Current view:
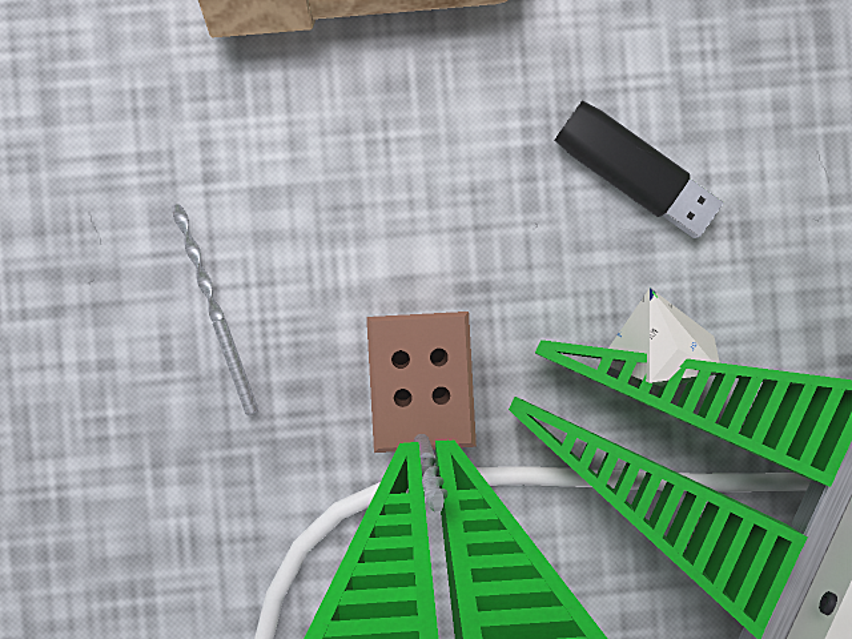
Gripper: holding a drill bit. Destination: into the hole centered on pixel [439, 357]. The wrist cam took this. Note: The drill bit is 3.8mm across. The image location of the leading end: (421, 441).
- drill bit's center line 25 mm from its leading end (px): (426, 459)
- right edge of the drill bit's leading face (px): (429, 441)
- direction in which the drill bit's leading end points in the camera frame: [-0.05, 0.01, 1.00]
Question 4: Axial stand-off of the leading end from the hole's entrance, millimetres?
Hard to tell when looking along the axis: probably 0 to 13 mm. A side view would settle it.
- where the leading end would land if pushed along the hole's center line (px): (421, 441)
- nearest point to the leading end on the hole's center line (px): (439, 357)
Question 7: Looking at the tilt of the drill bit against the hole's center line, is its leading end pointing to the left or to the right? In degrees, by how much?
1° left
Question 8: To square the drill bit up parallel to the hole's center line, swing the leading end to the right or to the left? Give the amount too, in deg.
1° right
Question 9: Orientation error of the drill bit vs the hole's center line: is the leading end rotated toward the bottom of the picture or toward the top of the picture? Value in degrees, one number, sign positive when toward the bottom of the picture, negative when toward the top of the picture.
1
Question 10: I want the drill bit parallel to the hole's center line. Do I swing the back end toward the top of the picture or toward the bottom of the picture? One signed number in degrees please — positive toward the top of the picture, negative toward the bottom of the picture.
-1
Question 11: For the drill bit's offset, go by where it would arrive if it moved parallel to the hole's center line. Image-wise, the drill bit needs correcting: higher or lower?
Higher
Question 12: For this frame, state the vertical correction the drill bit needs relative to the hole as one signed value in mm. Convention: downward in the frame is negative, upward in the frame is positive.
+20.3 mm
